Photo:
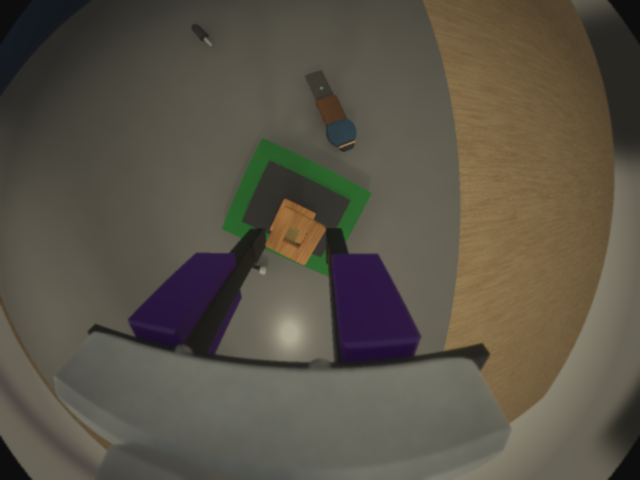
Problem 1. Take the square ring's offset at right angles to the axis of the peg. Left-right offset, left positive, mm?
-2.4 mm
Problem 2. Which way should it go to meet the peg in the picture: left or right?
Left
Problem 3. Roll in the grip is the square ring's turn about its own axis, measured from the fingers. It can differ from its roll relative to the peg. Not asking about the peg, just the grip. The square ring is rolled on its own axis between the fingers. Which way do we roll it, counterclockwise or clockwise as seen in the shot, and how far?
Counterclockwise, 29°
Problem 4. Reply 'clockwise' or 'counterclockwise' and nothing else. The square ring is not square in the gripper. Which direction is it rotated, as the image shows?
clockwise
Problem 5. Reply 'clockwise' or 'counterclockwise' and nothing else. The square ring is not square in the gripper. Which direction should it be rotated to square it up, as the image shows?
counterclockwise
